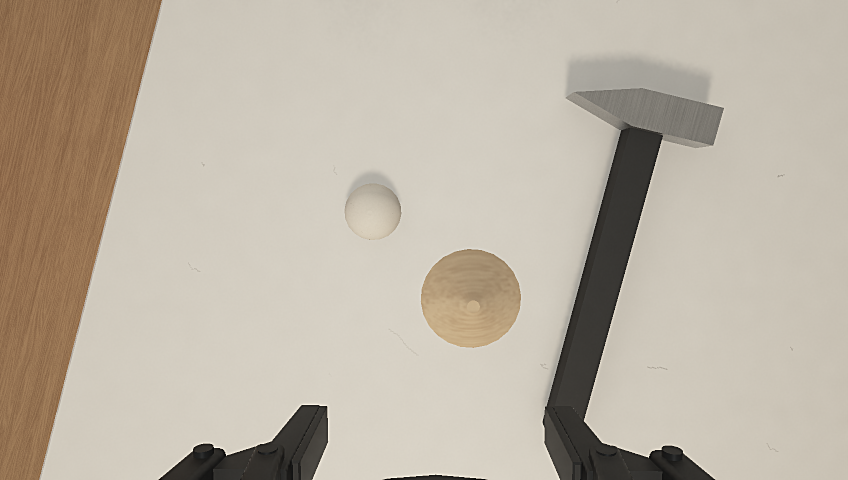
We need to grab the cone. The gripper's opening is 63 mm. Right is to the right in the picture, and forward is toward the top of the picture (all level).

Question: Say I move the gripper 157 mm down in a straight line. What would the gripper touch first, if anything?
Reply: The cone
